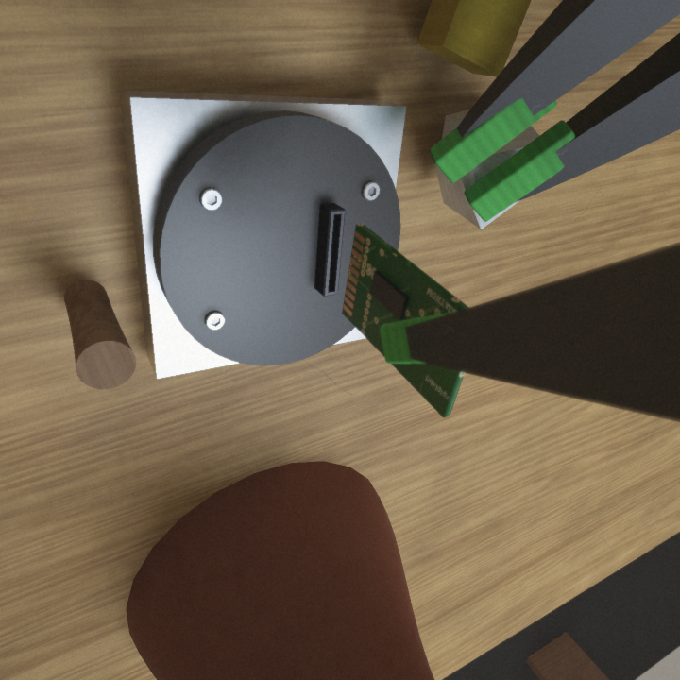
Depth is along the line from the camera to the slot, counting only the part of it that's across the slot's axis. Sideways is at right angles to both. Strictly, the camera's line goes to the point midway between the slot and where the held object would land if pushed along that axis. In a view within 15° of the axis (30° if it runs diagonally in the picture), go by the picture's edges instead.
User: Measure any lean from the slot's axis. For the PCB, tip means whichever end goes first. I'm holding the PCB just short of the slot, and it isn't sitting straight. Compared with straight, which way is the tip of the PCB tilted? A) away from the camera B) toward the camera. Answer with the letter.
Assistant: B

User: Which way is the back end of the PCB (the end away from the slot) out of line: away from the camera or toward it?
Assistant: Away from the camera

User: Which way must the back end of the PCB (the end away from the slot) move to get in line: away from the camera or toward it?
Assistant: Toward it

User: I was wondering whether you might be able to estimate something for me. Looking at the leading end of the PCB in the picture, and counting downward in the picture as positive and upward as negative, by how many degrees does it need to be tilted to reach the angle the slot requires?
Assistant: +4°

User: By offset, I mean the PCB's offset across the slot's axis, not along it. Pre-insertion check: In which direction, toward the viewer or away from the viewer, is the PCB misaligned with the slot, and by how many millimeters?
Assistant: Toward the viewer, 15.6 mm

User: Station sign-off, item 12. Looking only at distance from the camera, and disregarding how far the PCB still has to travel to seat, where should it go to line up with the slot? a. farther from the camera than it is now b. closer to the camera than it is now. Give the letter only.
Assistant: a
